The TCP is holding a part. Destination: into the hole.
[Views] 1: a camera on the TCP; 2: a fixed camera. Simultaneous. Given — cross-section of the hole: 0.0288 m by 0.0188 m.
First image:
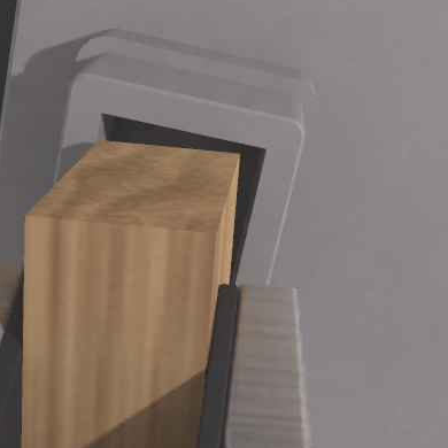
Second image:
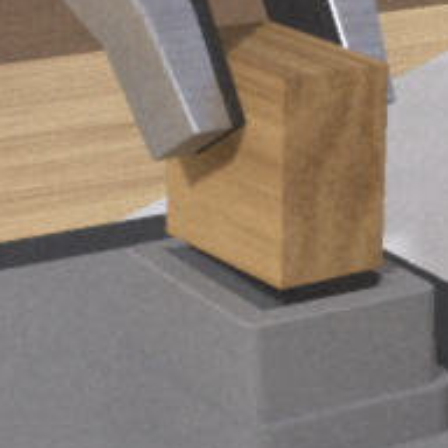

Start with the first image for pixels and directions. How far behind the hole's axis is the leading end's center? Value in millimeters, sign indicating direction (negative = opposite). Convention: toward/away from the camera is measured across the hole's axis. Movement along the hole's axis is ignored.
-0.2

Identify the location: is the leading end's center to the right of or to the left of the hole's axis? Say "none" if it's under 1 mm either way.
none

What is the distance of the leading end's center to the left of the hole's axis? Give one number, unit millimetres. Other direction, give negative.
-0.5

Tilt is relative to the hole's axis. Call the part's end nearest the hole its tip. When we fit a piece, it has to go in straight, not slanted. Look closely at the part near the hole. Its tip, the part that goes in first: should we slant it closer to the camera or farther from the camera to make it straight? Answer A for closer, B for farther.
A

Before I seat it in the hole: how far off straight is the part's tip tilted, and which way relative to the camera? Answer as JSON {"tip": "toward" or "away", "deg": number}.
{"tip": "away", "deg": 1.8}

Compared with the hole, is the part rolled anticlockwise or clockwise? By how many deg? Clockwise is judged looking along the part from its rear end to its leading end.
Anticlockwise, 7.6 degrees

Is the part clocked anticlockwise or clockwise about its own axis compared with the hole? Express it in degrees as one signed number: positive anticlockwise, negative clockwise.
7.6

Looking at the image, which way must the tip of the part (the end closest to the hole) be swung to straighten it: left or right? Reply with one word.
left

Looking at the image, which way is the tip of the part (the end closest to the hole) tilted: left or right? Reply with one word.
right

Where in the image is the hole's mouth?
(161, 247)

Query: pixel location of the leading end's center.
(163, 255)

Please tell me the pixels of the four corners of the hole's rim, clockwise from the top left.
(101, 112), (266, 148), (215, 368), (62, 339)

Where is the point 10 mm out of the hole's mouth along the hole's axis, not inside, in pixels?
(149, 284)

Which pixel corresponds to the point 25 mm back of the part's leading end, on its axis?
(118, 357)

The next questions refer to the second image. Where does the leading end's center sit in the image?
(273, 249)

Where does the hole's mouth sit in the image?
(276, 265)

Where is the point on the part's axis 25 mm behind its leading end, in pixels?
(275, 60)

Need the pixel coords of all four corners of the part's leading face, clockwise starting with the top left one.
(166, 232), (265, 213), (382, 266), (281, 289)

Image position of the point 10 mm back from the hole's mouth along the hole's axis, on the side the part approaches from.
(273, 191)

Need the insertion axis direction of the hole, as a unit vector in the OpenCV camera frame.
[-0.02, 0.94, 0.34]

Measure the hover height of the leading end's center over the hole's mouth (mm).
2.4 mm

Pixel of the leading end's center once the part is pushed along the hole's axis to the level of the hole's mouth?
(273, 266)

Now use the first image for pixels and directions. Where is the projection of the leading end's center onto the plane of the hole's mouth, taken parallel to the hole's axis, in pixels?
(165, 247)

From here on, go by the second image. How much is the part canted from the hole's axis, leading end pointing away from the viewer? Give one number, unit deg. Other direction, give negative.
0.8

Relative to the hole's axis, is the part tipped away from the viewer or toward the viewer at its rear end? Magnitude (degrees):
Toward, 0.8 degrees

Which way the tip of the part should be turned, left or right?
It should be turned to the right.

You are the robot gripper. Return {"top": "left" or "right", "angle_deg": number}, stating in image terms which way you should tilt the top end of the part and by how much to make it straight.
{"top": "left", "angle_deg": 3.0}
